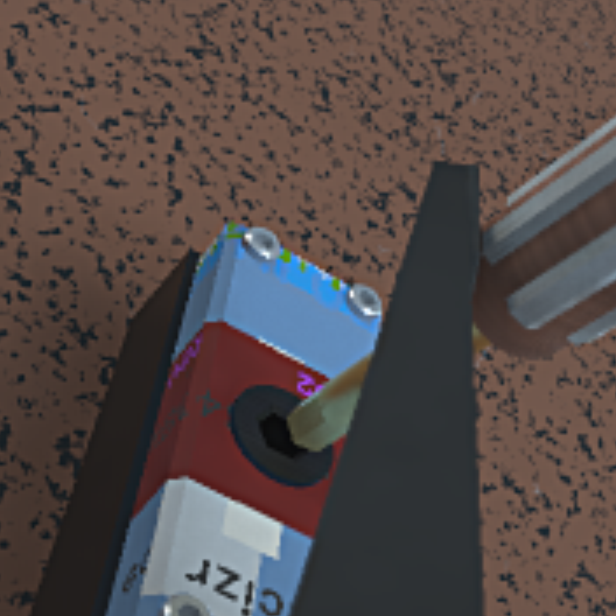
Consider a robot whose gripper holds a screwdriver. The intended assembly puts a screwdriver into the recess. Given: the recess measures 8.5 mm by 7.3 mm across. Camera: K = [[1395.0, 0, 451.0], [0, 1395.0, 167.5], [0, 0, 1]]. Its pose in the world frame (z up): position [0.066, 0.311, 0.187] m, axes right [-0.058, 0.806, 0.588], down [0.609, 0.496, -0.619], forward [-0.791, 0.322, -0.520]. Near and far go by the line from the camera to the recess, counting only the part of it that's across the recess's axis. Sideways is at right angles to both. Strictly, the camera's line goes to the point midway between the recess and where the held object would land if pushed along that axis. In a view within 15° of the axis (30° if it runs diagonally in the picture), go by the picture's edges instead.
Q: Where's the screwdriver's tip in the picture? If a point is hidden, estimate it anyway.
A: [308, 427]
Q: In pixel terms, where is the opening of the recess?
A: [284, 432]
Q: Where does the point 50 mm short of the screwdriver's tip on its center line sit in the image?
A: [508, 295]
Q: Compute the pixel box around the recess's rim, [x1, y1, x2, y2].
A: [261, 410, 307, 455]
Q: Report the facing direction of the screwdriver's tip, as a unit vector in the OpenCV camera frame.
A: [-0.56, 0.45, 0.69]
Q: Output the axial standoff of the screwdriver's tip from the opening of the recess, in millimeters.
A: 3.2 mm
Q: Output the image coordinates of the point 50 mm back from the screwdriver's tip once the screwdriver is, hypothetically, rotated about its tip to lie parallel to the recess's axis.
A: [514, 205]
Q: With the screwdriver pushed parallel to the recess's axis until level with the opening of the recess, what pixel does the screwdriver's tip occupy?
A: [296, 440]
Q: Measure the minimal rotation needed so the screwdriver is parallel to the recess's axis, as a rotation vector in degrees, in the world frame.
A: [0, -19, 0]
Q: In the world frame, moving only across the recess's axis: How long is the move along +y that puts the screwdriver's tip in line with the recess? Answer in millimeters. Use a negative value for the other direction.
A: -2.1
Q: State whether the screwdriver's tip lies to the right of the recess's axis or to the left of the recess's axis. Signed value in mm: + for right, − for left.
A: 2.0
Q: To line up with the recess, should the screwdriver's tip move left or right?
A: Left
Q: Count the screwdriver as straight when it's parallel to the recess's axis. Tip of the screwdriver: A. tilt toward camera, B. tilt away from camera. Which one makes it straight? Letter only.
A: A
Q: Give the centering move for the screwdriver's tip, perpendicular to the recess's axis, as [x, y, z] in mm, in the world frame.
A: [-0.4, -2.1, 0.0]
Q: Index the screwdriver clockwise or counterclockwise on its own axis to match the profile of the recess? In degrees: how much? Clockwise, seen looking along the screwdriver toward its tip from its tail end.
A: Clockwise, 5 deg
